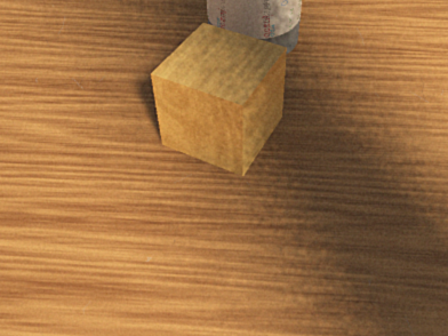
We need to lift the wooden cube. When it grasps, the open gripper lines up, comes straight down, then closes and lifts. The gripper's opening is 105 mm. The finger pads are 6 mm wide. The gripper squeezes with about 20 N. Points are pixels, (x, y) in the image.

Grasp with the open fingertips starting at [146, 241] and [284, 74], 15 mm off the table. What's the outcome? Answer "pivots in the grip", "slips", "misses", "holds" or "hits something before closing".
holds
